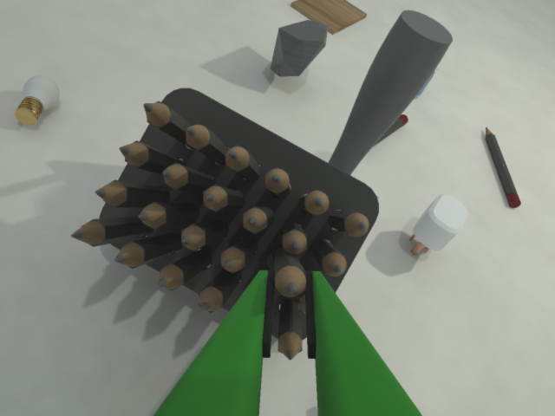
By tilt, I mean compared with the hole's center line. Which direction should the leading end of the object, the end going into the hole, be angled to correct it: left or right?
right
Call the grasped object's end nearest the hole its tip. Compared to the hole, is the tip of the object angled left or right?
Left.
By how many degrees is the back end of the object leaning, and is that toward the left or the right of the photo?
1.8°, toward the right.
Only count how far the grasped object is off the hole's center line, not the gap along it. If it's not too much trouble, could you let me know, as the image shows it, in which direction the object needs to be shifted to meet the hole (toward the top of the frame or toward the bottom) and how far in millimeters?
Toward the bottom of the frame, 3.7 mm
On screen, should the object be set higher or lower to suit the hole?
lower
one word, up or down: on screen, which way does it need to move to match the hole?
down
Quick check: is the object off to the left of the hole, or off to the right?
It's off to the right.
